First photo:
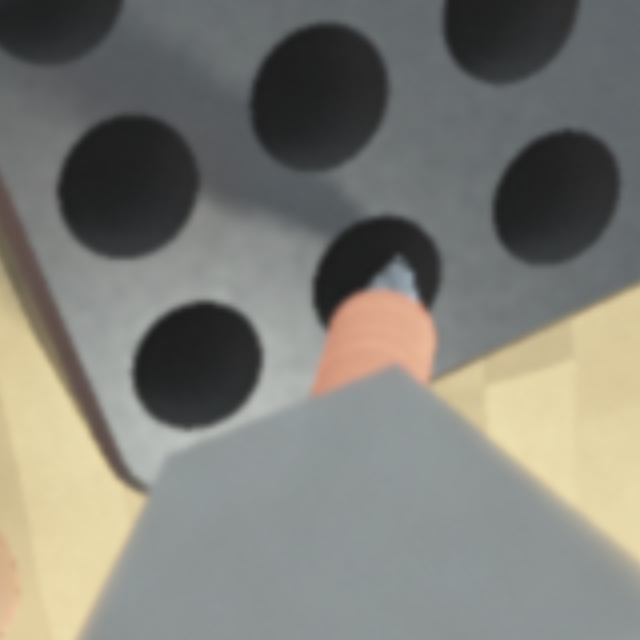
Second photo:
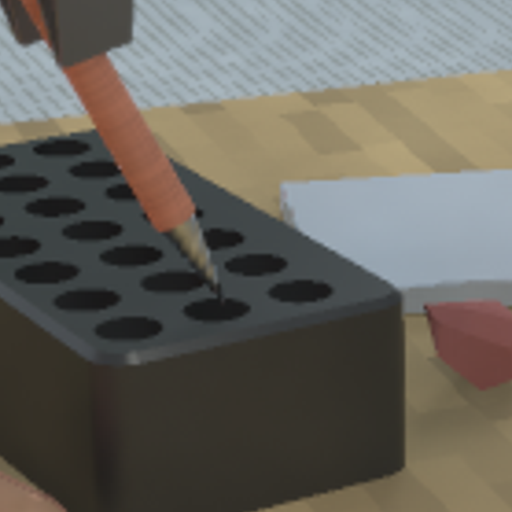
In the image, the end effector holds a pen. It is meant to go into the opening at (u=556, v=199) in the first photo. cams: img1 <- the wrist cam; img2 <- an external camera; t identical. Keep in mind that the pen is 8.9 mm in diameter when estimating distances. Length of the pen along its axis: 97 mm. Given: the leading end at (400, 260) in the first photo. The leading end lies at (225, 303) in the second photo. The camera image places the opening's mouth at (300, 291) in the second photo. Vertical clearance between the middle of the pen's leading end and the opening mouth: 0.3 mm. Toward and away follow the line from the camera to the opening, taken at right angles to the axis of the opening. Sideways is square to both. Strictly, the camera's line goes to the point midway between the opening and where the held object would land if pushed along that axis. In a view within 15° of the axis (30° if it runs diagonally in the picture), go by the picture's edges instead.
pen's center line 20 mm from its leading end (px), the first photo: (382, 334)
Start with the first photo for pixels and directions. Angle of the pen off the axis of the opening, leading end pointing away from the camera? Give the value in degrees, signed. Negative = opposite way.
+21.5
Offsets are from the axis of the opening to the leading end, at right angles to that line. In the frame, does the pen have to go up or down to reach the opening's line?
It has to go up in the frame.
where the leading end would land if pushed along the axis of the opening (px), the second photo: (225, 305)
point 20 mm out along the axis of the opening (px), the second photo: (298, 199)
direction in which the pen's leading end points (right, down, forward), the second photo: [0.40, 0.82, 0.41]
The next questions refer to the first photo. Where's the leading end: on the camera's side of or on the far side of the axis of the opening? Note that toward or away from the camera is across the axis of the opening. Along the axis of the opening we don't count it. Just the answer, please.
camera's side
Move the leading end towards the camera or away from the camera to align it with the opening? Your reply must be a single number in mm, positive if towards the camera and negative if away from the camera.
-10.7
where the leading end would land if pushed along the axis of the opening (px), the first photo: (398, 259)
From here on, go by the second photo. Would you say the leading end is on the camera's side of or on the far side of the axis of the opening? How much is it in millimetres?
camera's side, 6.5 mm
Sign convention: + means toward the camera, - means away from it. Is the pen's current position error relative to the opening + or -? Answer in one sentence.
The error is +.
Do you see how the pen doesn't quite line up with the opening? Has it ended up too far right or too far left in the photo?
It's ended up too far left.
